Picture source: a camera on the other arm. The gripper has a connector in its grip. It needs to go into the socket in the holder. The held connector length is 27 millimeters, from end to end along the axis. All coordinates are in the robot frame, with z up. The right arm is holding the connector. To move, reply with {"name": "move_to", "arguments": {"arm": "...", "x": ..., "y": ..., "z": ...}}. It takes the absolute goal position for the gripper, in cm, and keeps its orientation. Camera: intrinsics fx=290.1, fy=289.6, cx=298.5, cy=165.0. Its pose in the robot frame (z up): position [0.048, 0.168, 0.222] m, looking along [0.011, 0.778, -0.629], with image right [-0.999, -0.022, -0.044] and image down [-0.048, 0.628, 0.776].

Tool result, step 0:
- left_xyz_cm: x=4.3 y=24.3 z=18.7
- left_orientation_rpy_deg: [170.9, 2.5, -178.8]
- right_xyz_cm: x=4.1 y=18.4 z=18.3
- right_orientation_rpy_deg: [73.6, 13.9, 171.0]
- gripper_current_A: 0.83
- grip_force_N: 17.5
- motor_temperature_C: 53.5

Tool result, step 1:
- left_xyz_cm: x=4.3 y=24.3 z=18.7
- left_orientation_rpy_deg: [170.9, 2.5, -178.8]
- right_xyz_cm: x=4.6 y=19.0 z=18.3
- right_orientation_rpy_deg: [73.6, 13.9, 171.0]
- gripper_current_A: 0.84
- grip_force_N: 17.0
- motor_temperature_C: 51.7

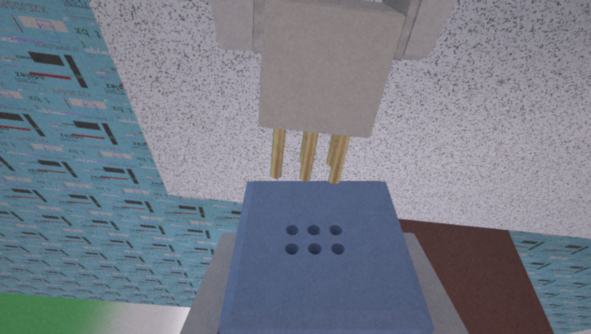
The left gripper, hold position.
{"name": "move_to", "arguments": {"arm": "left", "x": 4.3, "y": 24.3, "z": 18.7}}
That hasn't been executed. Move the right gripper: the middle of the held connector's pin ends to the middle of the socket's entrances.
{"name": "move_to", "arguments": {"arm": "right", "x": 4.3, "y": 21.0, "z": 18.7}}
